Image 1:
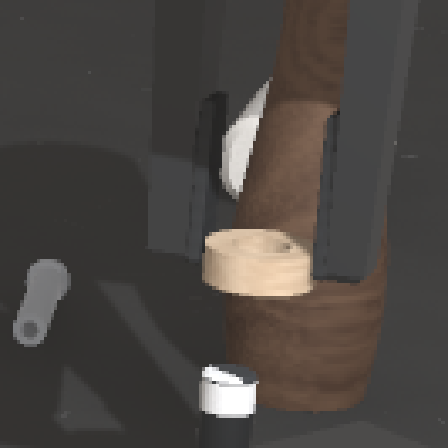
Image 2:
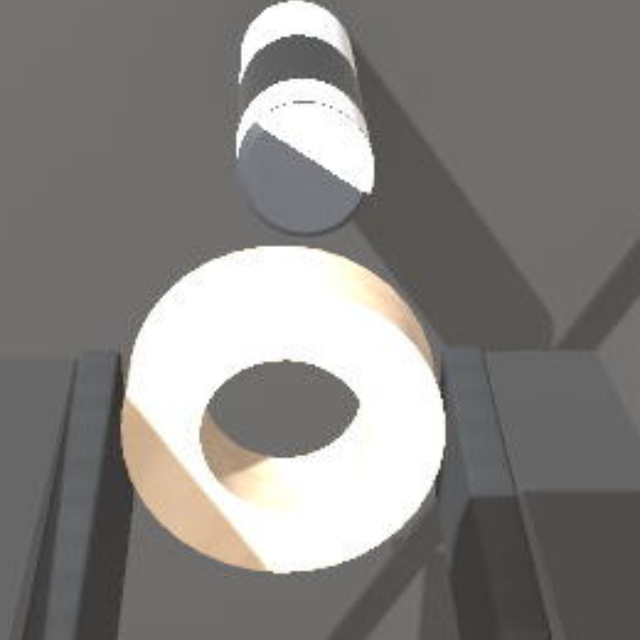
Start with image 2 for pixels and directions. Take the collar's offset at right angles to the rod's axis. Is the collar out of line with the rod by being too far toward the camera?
No

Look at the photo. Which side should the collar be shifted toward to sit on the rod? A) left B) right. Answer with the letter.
B
